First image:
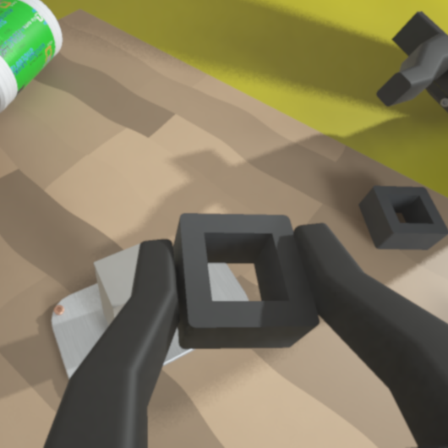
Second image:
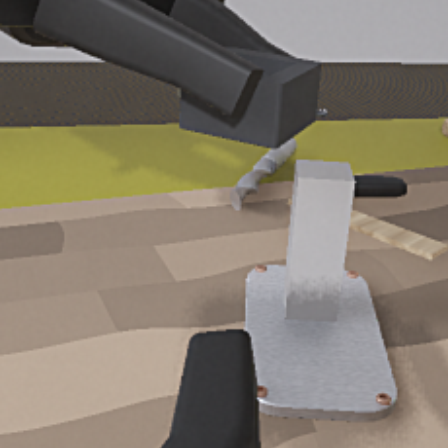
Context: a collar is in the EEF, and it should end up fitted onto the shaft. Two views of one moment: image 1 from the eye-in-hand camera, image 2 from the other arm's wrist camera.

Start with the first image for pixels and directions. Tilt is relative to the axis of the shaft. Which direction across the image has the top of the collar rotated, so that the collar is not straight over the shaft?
Right
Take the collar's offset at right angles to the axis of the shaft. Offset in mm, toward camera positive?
8 mm
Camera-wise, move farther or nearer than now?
Farther
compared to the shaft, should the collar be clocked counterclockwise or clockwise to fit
counterclockwise
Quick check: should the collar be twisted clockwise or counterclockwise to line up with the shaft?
counterclockwise
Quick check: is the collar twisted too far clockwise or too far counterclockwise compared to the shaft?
clockwise
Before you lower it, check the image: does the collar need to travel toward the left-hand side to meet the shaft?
Yes
